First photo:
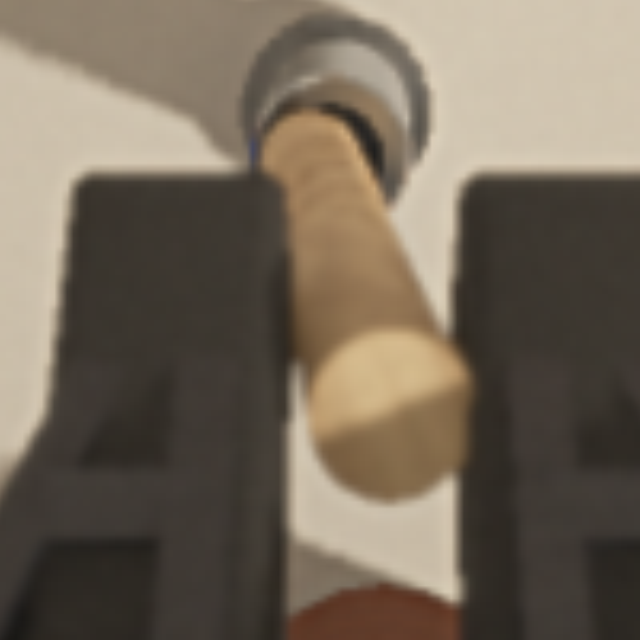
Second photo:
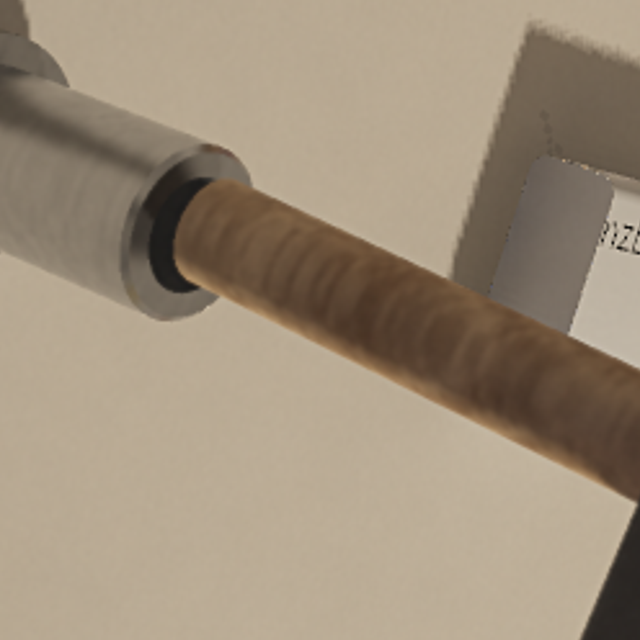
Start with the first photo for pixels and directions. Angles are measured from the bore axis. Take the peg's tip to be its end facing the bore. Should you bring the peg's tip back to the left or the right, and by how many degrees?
The right, 5°
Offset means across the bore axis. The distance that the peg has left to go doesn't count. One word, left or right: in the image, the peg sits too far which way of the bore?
left
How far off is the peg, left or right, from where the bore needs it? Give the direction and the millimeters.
1 mm left
